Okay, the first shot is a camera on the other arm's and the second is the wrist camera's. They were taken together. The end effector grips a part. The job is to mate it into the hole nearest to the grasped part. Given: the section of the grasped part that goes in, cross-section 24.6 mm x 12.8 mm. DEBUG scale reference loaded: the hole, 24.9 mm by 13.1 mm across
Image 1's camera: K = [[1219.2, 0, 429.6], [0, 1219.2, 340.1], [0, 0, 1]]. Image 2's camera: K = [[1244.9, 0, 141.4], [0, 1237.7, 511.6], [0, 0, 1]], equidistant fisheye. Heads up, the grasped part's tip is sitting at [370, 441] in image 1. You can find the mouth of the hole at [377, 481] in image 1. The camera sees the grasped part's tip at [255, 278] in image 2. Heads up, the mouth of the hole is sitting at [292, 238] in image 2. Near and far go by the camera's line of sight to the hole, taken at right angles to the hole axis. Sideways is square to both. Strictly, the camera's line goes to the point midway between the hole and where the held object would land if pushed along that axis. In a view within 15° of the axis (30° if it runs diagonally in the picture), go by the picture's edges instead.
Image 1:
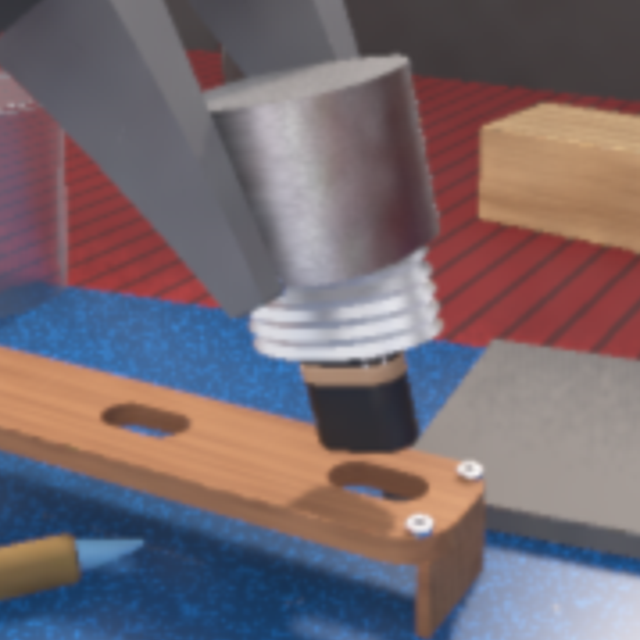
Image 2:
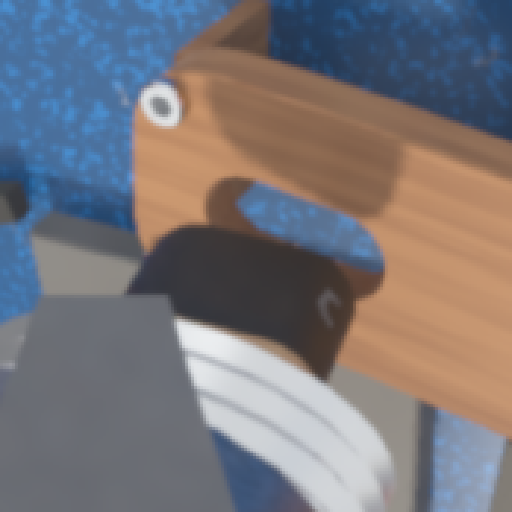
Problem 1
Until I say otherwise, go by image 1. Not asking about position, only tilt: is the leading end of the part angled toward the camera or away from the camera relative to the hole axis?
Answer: Toward
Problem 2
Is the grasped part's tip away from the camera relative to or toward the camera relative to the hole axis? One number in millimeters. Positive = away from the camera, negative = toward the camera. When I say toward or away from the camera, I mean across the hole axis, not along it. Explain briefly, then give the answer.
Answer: Image 1: leading end at [370, 441], hole at [377, 481]
Image 2: leading end at [255, 278], hole at [292, 238]
Let g be the gap along the axis, d the offset away from image 1's camera, and s the offset to the right in image 1
s ≈ -1.7 mm
In image 1 it looks 8.9 mm out along the axis: 0.86 g + 0.5 d = 8.9
In image 2 it looks -0.1 mm across the axis (right is positive): 0.84 d - 0.55 s = -0.1
Solving: g = 11.1 mm, d = -1.2 mm
=> -1.2
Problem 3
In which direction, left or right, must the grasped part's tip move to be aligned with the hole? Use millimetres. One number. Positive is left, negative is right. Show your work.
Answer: Leading end at [370, 441], hole at [377, 481]
Gap along the axis ≈ 11.0 mm
Pushed straight in, it lands at [370, 483]
Its miss has a component of 7.5 px left
Scale that way ≈ 4.39 px/mm
Offset = 7.5 / 4.39 = 1.7 mm
=> -1.7
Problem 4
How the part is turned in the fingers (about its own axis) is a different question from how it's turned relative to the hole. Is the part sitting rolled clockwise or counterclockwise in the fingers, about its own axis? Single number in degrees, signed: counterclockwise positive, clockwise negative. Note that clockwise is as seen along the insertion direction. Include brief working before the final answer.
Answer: Across its leading end, its midline runs from [326, 439] to [415, 443]
Square in the fingers, that would run from [326, 438] to [415, 443]
So it's rolled about 0°
=> 0
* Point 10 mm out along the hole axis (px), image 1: [377, 442]
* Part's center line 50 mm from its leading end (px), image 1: [322, 227]
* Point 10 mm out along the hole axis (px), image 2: [251, 283]
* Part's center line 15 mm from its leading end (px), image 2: [212, 359]
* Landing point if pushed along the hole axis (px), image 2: [300, 229]
